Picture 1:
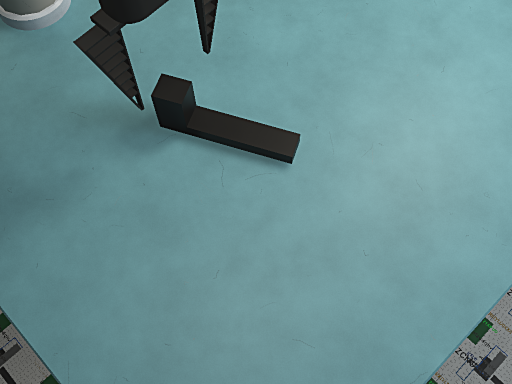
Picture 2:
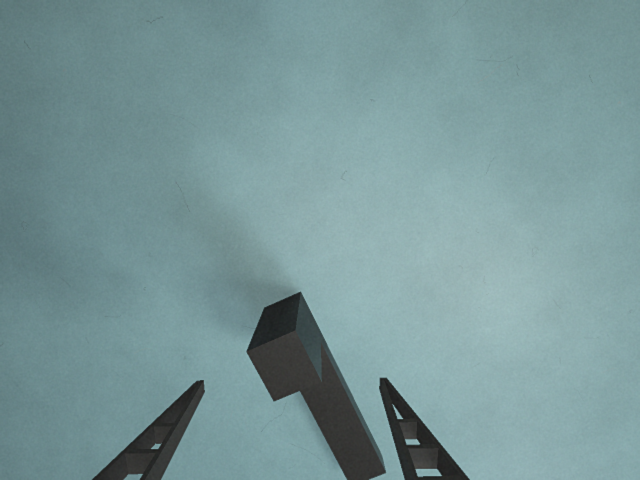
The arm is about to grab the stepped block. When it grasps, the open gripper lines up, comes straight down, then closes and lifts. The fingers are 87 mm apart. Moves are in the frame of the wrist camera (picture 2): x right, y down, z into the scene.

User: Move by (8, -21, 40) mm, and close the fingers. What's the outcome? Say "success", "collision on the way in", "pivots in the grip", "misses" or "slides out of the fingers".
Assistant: success

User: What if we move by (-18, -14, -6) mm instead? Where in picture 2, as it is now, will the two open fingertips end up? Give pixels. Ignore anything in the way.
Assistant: (162, 361) and (343, 358)

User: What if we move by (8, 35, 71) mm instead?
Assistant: (251, 389) and (371, 387)

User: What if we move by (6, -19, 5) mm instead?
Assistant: (219, 344) and (389, 341)

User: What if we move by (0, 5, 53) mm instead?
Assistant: (233, 356) and (364, 354)

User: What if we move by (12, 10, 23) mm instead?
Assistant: (240, 385) and (393, 383)

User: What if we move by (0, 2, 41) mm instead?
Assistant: (228, 359) and (367, 356)

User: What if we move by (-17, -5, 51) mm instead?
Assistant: (206, 342) and (338, 340)
